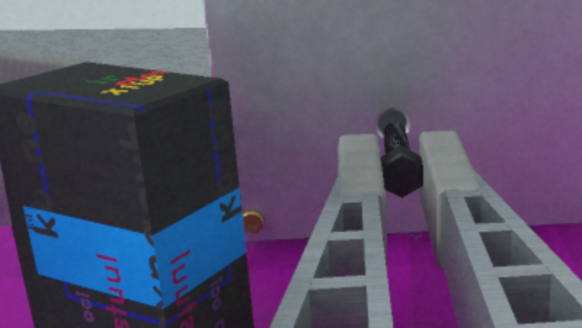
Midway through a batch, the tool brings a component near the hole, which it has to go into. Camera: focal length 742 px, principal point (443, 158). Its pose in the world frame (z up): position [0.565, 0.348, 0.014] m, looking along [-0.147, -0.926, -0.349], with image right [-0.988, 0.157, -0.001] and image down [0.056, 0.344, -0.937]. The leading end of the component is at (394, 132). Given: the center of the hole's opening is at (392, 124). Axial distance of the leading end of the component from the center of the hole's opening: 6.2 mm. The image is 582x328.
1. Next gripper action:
It's lined up and straight, so guide it straight in.
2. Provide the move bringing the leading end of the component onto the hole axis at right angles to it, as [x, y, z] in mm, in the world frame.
[0.0, 0.0, -0.2]
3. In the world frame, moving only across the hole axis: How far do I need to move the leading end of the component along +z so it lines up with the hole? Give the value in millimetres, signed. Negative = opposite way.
-0.2
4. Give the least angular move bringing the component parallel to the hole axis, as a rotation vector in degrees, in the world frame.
[0, 0, 0]
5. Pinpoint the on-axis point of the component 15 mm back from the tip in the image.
(398, 156)
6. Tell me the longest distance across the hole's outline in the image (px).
29
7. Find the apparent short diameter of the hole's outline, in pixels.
28
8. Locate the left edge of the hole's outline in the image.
(378, 127)
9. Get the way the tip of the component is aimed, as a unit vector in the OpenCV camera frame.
[-0.12, -0.35, 0.93]
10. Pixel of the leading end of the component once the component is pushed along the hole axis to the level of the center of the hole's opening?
(392, 123)
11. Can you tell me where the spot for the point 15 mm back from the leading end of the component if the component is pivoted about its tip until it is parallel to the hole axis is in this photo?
(399, 156)
